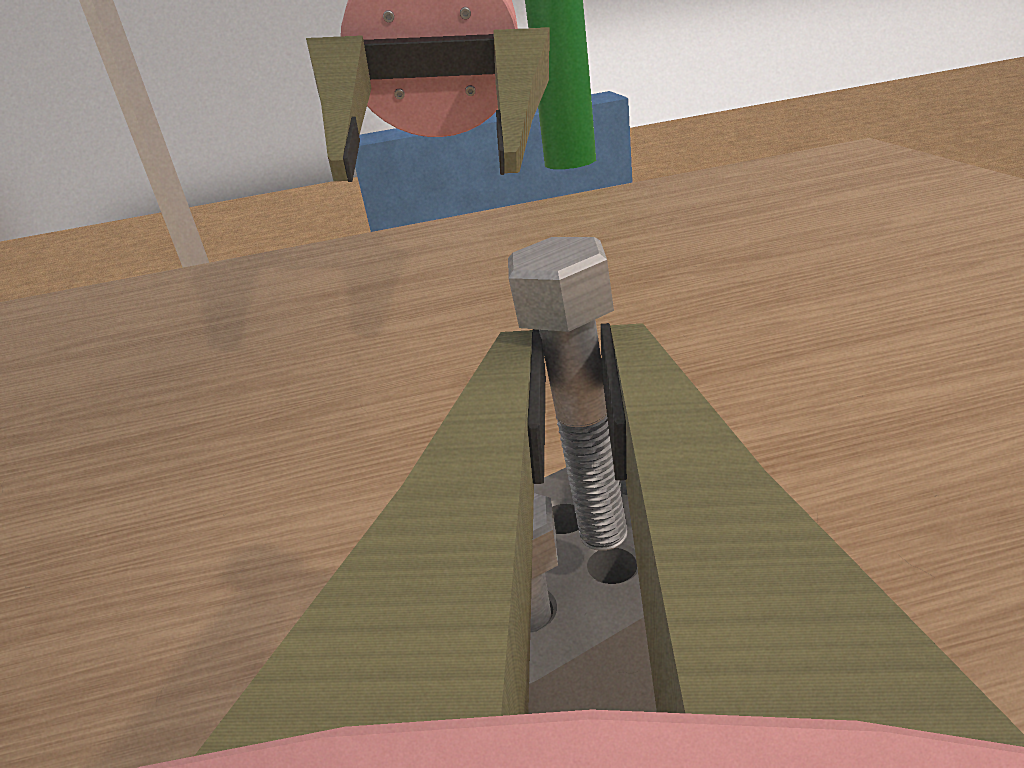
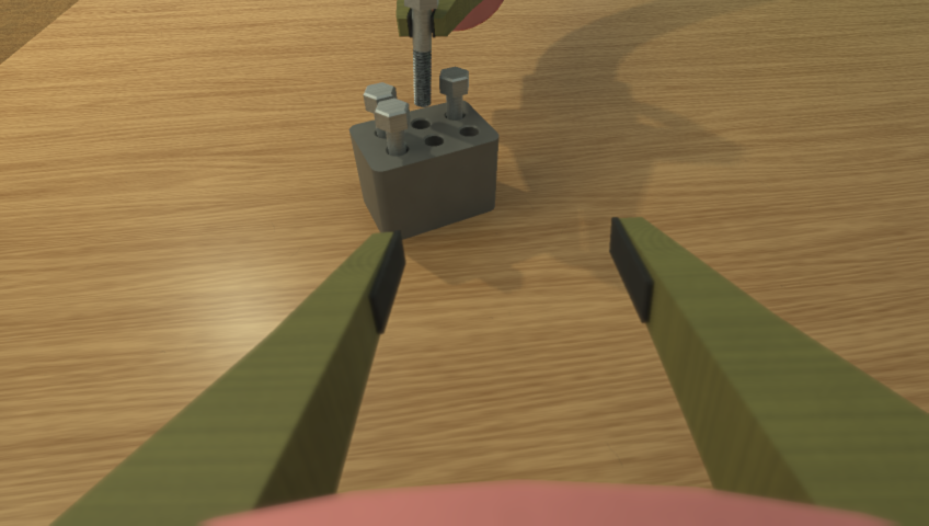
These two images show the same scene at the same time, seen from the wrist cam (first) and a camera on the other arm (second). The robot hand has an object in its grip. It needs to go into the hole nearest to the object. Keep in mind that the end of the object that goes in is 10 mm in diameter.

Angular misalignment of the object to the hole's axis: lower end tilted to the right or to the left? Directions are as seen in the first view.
Right
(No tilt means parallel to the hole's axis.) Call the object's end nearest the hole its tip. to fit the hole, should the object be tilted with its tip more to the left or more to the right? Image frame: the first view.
left
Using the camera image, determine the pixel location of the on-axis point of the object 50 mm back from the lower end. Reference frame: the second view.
[421, 7]
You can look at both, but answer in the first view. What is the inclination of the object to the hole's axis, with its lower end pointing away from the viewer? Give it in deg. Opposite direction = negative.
1
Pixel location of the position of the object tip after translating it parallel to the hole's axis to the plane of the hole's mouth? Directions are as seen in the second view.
[423, 120]
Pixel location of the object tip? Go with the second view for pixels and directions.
[422, 103]
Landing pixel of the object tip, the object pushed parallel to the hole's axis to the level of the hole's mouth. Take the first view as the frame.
[607, 573]
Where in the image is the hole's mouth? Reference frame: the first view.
[611, 562]
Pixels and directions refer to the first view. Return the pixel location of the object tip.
[603, 534]
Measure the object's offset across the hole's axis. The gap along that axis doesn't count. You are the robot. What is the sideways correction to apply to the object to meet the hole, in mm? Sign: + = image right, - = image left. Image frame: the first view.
+1.1 mm
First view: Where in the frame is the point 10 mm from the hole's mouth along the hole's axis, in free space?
[608, 527]
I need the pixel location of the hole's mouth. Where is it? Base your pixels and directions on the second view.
[421, 123]
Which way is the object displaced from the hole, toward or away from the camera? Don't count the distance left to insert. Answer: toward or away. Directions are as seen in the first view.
toward
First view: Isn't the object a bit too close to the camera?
Yes
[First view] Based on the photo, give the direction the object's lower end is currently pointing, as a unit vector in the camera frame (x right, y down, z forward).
[0.19, 0.84, 0.50]
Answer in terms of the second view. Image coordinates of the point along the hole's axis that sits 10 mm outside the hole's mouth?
[419, 107]
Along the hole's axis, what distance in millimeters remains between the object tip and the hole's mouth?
10.8 mm
